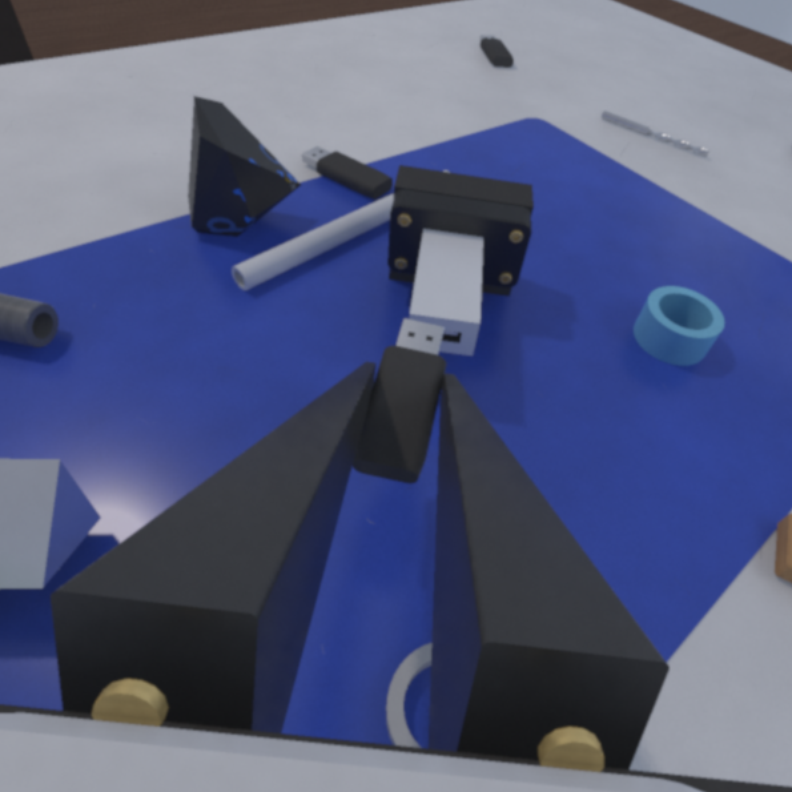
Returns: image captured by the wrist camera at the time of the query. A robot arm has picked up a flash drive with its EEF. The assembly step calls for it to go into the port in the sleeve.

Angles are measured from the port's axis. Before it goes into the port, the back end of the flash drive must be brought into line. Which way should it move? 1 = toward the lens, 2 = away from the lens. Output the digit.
1

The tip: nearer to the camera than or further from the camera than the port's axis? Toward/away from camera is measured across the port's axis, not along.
nearer

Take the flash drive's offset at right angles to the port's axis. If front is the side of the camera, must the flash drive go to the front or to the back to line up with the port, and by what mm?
To the back, 13 mm.

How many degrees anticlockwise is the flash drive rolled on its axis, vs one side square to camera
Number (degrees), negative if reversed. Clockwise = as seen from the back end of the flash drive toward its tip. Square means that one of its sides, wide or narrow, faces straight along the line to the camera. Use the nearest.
3.9

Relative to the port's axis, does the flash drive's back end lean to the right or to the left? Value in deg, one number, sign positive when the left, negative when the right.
5.4

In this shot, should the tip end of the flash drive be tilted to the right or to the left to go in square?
It should be tilted to the left.

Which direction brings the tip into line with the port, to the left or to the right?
right

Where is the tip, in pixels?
(423, 327)

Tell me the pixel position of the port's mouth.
(442, 335)

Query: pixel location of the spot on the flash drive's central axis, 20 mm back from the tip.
(409, 380)

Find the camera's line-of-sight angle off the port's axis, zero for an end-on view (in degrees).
43.4°

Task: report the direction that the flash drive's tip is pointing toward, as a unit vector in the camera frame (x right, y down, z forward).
[0.17, -0.79, 0.59]

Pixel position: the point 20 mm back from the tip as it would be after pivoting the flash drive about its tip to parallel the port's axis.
(416, 377)

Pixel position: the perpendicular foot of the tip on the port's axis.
(439, 360)

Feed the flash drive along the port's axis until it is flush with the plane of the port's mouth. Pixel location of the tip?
(426, 302)
